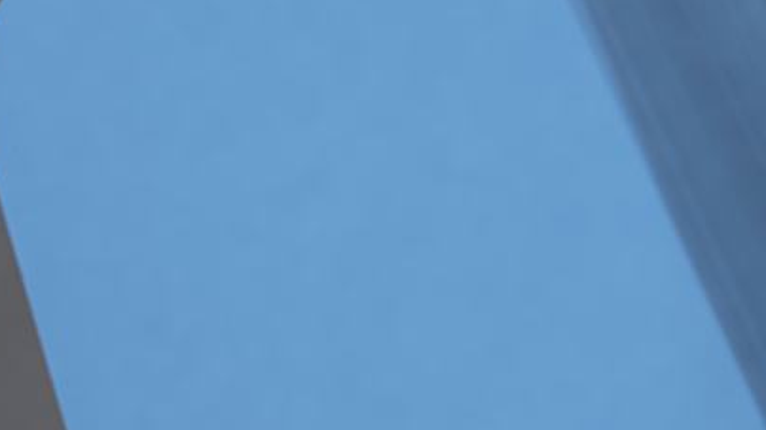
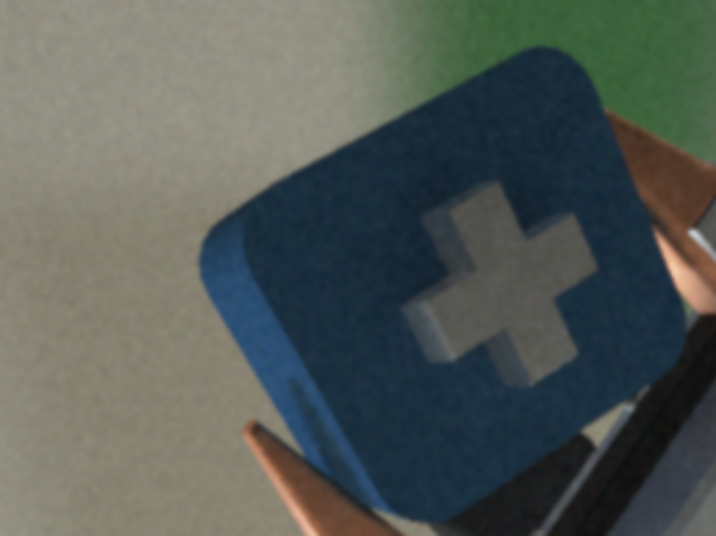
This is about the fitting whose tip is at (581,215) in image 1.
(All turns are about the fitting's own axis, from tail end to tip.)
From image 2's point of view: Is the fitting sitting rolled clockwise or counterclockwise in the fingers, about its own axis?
clockwise

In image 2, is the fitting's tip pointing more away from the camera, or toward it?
toward
